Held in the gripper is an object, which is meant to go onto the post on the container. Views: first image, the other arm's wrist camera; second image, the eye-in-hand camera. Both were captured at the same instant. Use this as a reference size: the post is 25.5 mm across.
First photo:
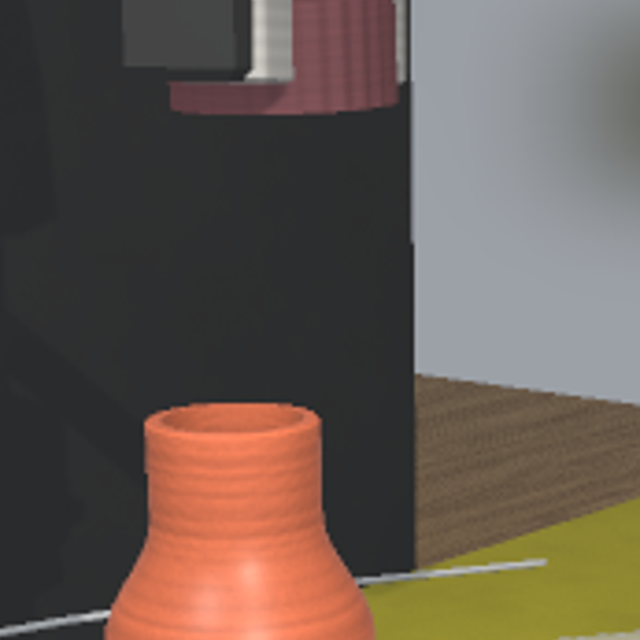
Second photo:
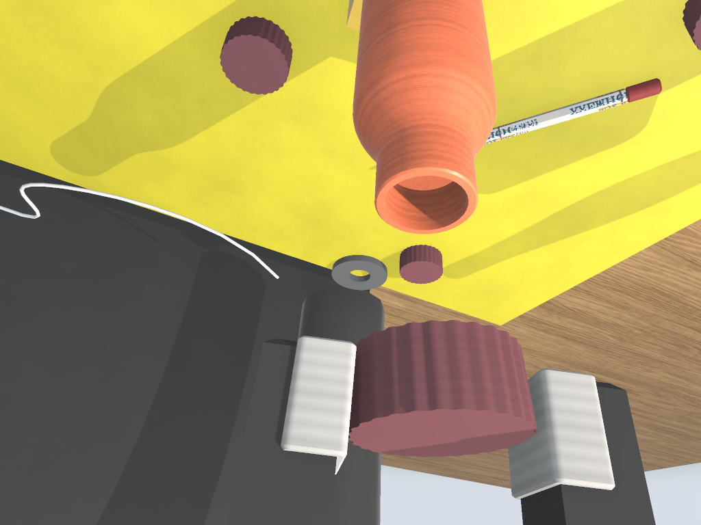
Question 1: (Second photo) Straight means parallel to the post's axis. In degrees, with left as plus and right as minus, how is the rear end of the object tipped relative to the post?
-3.3°
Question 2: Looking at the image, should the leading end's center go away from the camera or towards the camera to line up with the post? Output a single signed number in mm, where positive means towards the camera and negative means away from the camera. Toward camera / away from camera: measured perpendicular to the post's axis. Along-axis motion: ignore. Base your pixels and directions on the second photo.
-9.1
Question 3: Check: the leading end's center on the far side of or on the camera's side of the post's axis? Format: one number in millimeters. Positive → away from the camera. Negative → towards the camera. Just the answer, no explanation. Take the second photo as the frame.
-9.1
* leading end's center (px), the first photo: (285, 104)
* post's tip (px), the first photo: (232, 418)
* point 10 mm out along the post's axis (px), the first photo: (230, 350)
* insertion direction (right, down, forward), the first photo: [0.00, 0.96, 0.27]
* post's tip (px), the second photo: (425, 204)
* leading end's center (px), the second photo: (432, 358)
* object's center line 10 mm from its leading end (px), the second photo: (437, 412)
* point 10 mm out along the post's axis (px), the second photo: (426, 237)
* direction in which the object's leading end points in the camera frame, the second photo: [0.01, -0.84, 0.55]
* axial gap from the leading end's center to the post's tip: 44.6 mm
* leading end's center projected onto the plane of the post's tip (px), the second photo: (427, 179)
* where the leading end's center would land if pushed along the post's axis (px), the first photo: (294, 419)
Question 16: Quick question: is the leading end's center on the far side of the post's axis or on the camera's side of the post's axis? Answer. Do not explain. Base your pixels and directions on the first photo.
camera's side
